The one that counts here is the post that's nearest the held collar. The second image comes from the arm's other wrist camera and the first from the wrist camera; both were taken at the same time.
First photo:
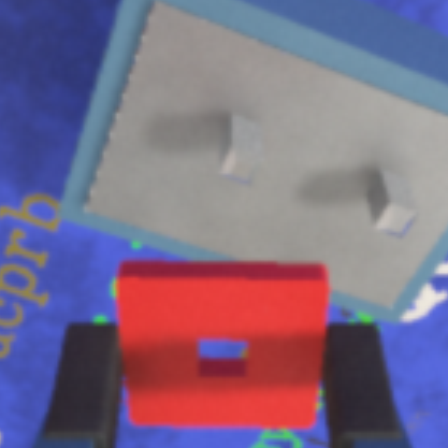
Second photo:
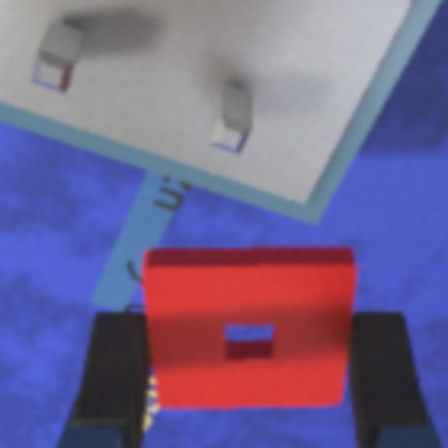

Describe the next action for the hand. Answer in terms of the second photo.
Turn the held collar 22 degrees clockwise, as seen from its tail end. Move the held collar 4.6 mm to the left and 2.2 mm nearer to the camera. Then push it straight on.
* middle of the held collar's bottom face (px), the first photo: x=222, y=339
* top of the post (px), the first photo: x=241, y=170
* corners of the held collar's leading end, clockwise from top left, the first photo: x=117, y=258, x=328, y=261, x=312, y=408, x=133, y=405
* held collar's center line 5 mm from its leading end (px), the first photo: x=222, y=357
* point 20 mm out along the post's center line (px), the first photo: x=242, y=216
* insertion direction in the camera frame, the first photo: [0.00, -0.69, 0.72]
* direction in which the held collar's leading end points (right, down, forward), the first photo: [0.02, -0.67, 0.74]
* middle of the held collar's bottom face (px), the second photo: x=249, y=322
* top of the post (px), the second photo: x=230, y=138
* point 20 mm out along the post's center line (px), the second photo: x=228, y=184
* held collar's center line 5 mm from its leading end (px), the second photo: x=249, y=341
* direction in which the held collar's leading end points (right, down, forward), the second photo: [-0.02, -0.71, 0.71]
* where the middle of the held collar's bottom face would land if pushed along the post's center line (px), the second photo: x=249, y=147
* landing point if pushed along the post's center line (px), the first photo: x=222, y=161
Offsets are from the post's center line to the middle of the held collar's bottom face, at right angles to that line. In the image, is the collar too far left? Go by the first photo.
Yes
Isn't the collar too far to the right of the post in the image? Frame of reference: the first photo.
No
